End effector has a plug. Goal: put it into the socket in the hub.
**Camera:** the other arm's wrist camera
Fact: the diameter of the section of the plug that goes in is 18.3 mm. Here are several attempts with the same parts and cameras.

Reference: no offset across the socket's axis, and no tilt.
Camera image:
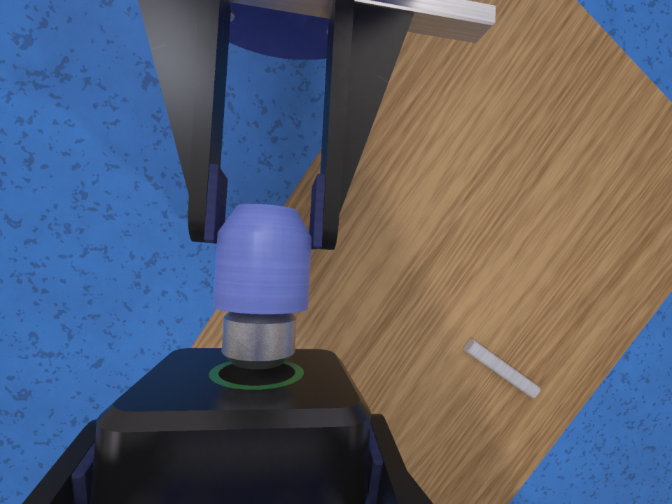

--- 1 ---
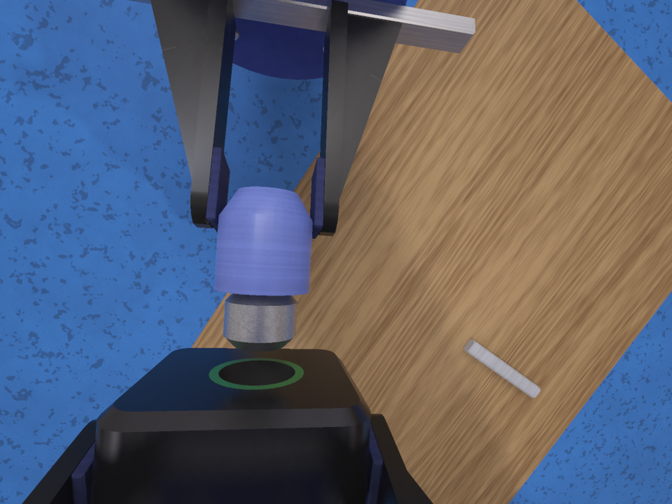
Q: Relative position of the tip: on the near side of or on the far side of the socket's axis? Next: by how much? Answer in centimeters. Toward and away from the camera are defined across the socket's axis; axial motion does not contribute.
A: 0.01 cm to the far side
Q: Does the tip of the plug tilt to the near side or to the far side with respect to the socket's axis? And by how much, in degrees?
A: 0°
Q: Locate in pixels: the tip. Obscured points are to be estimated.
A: [259, 344]
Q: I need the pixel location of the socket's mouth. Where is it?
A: [257, 371]
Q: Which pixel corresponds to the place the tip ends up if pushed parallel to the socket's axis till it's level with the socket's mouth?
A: [257, 371]

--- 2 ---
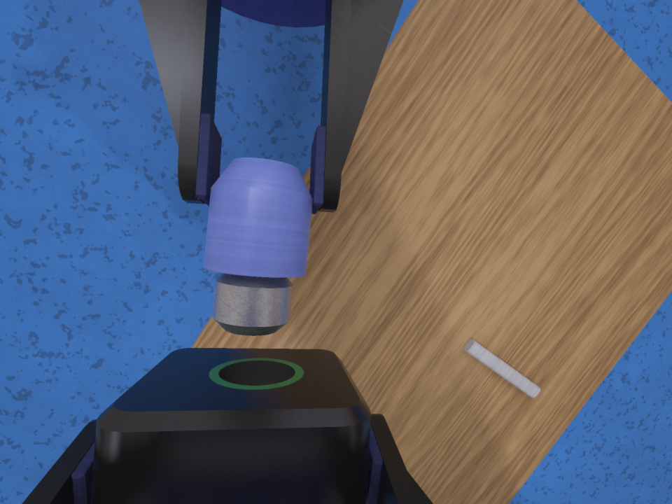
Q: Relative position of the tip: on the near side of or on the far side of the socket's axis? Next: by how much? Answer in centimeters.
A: 0.48 cm to the near side
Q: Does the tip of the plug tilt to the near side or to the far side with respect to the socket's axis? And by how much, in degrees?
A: 3° to the far side
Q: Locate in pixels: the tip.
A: [251, 328]
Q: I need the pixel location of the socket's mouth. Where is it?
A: [257, 371]
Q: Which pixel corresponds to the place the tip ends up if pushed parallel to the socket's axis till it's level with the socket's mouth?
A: [248, 378]

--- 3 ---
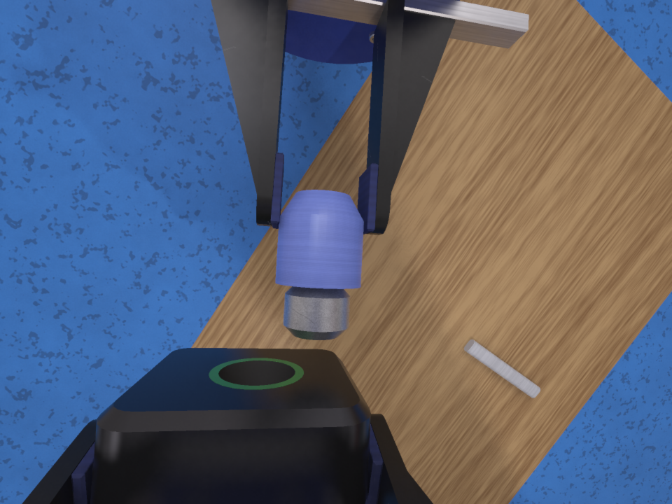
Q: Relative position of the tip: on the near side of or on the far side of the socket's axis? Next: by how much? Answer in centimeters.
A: 0.60 cm to the far side
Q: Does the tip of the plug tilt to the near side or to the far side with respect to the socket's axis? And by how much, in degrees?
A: 0°
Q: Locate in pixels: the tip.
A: [315, 334]
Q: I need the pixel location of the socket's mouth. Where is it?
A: [257, 371]
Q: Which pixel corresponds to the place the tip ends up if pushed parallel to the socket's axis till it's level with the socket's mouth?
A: [313, 365]

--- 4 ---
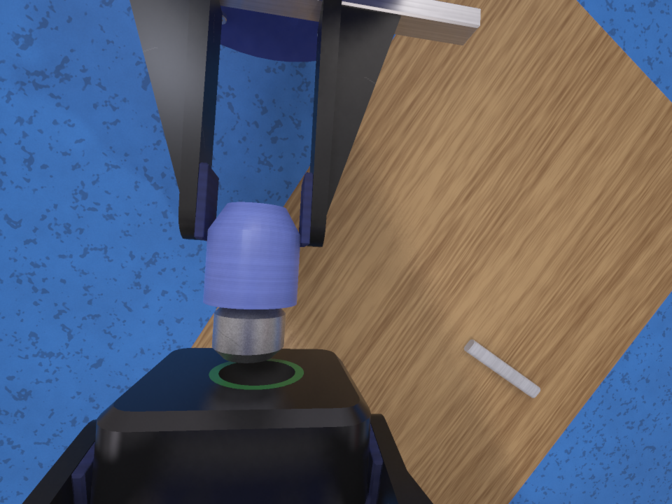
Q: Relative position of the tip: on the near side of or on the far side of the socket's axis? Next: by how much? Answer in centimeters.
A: 0.29 cm to the far side
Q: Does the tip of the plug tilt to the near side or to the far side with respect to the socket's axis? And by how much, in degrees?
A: 0°
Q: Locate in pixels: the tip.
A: [248, 355]
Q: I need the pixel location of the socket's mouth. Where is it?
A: [257, 371]
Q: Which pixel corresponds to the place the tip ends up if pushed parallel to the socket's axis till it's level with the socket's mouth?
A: [247, 368]

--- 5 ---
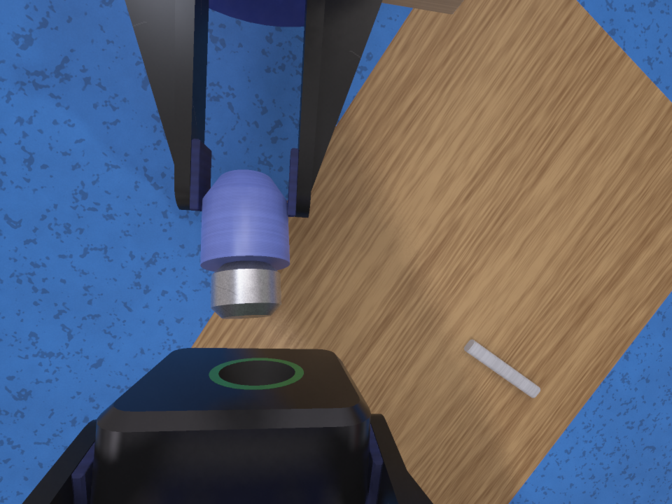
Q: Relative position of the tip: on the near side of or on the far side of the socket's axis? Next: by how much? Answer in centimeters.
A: 0.42 cm to the far side
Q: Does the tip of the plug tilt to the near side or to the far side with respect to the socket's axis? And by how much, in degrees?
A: 14° to the near side
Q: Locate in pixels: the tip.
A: [246, 317]
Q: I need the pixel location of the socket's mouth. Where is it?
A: [257, 371]
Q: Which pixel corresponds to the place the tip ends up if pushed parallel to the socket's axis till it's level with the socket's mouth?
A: [243, 366]
